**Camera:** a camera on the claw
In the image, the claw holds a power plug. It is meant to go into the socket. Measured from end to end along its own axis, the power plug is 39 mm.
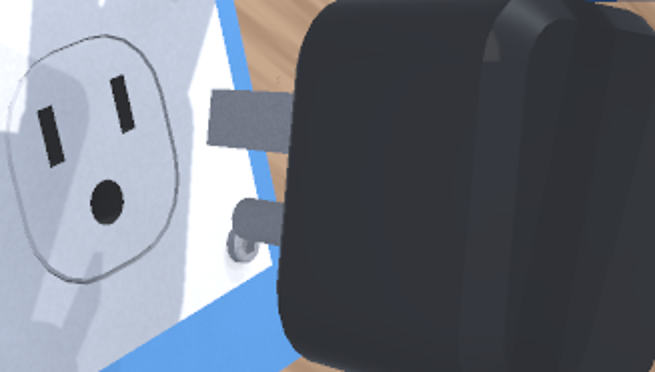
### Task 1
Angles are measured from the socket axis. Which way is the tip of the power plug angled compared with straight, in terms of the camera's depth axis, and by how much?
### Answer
Away from the camera, 4°
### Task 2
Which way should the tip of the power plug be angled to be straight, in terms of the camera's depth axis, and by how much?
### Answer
Toward the camera, 4°
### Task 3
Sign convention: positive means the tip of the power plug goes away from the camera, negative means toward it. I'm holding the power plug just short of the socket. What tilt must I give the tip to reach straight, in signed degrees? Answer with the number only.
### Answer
-4
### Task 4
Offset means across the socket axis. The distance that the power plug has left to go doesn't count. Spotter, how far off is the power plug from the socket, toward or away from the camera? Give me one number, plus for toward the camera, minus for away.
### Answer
-4.1 mm
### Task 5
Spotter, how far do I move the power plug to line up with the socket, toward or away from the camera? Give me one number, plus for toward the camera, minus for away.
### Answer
+4.1 mm
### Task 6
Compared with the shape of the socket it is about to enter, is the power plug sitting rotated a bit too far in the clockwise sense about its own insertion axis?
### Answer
Yes
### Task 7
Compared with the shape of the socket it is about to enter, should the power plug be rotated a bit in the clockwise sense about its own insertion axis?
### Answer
No
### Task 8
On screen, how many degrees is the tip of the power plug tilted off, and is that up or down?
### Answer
2°, up
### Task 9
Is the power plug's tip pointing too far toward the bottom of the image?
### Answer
No
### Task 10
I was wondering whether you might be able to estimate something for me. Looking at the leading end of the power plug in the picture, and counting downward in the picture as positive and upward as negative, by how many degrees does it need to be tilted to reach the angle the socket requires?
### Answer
+2°
